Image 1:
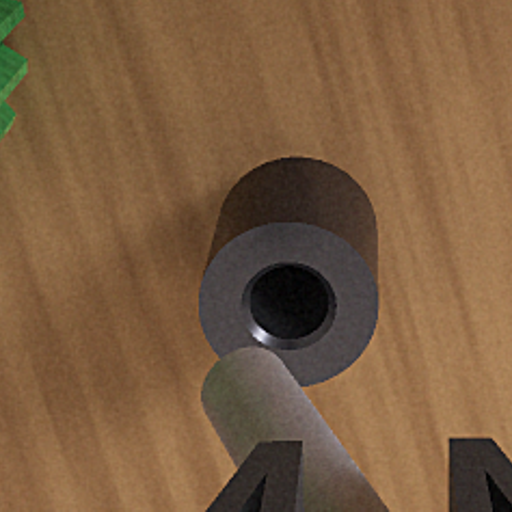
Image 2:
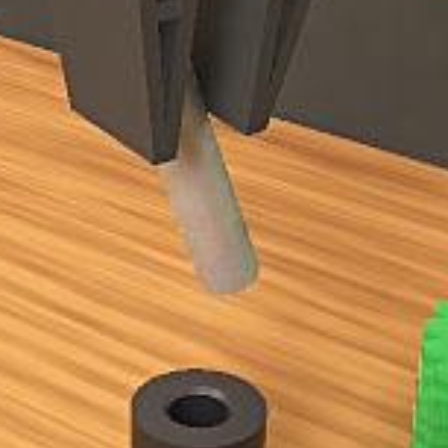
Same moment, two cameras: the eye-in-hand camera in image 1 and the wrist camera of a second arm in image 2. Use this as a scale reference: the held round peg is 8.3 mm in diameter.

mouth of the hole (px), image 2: [198, 406]
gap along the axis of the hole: 21 mm
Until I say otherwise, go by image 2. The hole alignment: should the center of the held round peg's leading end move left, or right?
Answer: left
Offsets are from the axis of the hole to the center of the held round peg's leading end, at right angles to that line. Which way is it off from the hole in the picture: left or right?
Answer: Right
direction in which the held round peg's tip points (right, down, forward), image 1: [-0.40, -0.23, 0.89]
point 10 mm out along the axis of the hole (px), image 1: [283, 350]
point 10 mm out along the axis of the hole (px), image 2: [200, 345]
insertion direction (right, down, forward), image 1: [-0.02, -0.24, 0.97]
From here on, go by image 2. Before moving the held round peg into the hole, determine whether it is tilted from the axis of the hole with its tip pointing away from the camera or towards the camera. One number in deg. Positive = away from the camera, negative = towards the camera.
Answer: 15
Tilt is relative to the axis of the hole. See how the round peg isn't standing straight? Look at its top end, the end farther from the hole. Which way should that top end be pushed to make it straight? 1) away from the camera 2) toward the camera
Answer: 1
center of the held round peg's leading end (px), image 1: [244, 388]
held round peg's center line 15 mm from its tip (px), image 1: [298, 472]
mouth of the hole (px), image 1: [288, 306]
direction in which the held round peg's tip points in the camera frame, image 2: [0.28, 0.74, 0.62]
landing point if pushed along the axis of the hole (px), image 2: [223, 406]
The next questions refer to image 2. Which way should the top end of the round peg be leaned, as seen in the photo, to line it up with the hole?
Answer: Right
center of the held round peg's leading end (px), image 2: [229, 273]
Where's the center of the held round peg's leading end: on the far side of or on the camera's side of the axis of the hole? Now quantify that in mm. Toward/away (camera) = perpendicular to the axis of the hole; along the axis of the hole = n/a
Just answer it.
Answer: 0 mm
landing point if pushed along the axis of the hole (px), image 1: [261, 289]
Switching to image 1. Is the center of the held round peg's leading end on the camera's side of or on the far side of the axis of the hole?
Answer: camera's side
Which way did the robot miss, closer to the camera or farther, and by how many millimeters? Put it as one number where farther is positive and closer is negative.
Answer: -2 mm
